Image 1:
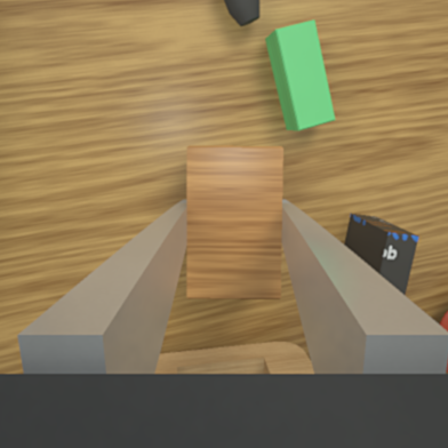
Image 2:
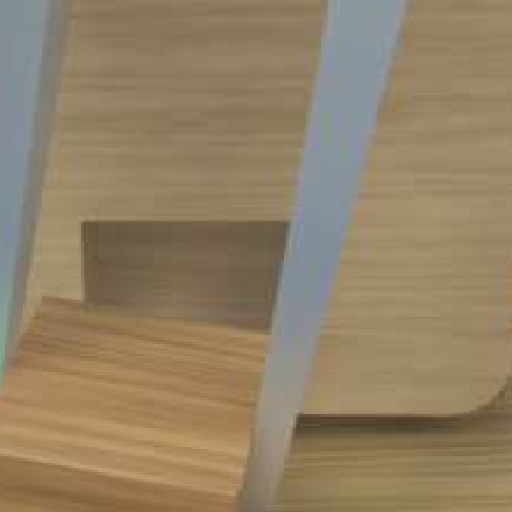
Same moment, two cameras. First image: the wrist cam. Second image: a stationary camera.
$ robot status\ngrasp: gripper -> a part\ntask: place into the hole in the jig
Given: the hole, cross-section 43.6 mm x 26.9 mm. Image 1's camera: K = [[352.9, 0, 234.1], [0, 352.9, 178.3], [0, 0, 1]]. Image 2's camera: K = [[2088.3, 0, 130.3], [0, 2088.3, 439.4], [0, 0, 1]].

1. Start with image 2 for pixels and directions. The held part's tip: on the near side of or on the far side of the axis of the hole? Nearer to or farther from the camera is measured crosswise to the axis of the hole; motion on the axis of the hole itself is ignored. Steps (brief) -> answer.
Image 2: leading end at (148,375), hole at (195,289)
Image 1: leading end at (234,289), hole at (225,381)
Let g be the gap along the axis, d the offset away from image 2's camera, and s the offset to the right in image 2
s ≈ -2.8 mm
In image 2 it looks 16.7 mm out along the axis: 0.26 g + 0.97 d + 0.01 s = 16.7
In image 1 it looks 36.4 mm out along the axis: 0.78 g + 0.61 d + 0.13 s = 36.4
Solving: g = 42.6 mm, d = 5.8 mm
So: Far side
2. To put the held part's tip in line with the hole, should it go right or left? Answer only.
Right
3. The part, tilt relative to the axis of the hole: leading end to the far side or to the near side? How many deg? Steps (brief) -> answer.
If it were straight, the part would be seen about 18° from end-on
It's seen about 23° from end-on
Its tail end leans 23 - 18 = 5° to the far side, so its leading end points to the near side
So: 5° to the near side
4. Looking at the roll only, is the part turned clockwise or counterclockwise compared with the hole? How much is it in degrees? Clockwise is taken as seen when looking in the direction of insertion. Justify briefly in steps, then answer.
Across its leading end, its midline runs from (40,355) to (257,394)
Matched to the hole, that would run from (39,373) to (258,376)
So it's rolled about 10° clockwise
So: 10° clockwise
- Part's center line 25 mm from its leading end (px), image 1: (234,235)
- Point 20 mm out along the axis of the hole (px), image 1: (225,341)
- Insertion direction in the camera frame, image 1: [0.00, 0.99, 0.16]
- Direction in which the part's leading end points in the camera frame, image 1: [-0.01, 1.00, 0.07]
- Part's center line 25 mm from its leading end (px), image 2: (129,431)
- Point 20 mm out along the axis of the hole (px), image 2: (186,316)
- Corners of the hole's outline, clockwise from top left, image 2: (80,220), (309,220), (309,357), (85,355)
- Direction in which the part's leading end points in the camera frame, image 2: [0.13, -0.40, 0.91]
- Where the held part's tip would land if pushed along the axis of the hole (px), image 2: (171,312)
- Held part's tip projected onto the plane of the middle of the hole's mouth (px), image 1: (233,373)
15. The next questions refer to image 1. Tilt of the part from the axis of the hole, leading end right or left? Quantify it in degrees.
0°
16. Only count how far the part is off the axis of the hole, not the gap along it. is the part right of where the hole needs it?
yes
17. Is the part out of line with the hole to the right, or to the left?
right
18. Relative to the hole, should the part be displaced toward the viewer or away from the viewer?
Toward the viewer
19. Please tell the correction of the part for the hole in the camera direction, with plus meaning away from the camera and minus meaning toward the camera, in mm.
-5.3 mm
